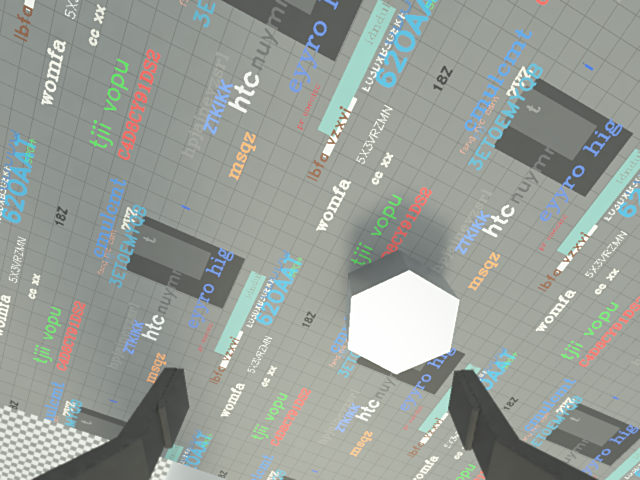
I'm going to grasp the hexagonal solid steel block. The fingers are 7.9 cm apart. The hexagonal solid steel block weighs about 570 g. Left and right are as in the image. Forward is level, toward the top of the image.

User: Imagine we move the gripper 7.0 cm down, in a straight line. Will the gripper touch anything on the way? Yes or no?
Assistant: No

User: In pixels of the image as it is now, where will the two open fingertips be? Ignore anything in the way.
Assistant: (236, 280) and (402, 281)
